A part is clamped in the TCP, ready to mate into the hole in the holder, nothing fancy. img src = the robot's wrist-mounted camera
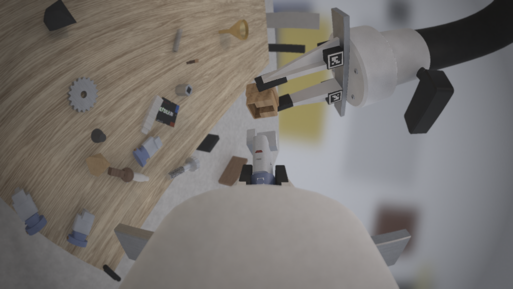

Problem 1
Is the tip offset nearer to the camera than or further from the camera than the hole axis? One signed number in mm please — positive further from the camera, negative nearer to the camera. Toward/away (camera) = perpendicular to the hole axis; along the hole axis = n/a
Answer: -5.0
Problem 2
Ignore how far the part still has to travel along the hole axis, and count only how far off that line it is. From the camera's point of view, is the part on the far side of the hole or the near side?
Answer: The near side
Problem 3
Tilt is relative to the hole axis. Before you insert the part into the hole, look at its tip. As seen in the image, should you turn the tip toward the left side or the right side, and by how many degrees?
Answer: The right side, 2.6 degrees
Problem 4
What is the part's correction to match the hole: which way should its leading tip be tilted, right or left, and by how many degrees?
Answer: Right, 2.6 degrees
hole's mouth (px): (262, 109)
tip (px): (263, 134)
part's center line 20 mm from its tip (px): (263, 157)
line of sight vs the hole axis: 51.2°
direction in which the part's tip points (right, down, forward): [-0.01, -0.87, 0.49]
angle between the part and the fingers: 43.2°
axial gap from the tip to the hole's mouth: 29.7 mm
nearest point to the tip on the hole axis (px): (261, 137)
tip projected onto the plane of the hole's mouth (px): (263, 106)
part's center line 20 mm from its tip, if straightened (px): (262, 157)
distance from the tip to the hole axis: 5.2 mm
